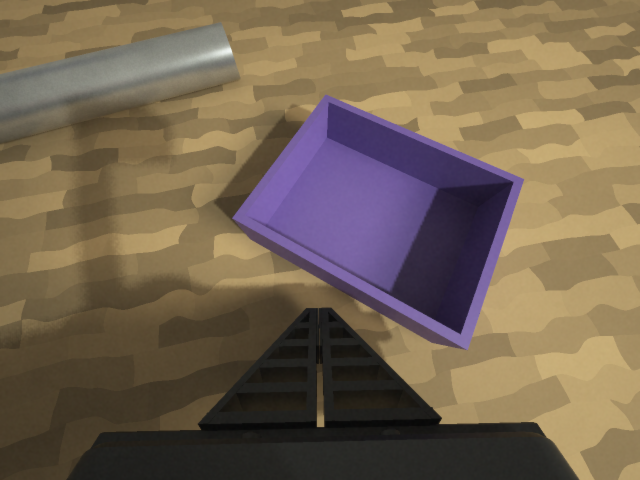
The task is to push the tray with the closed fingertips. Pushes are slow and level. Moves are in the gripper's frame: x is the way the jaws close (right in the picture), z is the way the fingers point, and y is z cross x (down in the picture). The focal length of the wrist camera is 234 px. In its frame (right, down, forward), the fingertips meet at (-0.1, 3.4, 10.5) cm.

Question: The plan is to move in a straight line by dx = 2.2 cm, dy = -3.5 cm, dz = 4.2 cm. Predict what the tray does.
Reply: It slides, and turns clockwise by about 10° (seen from above).
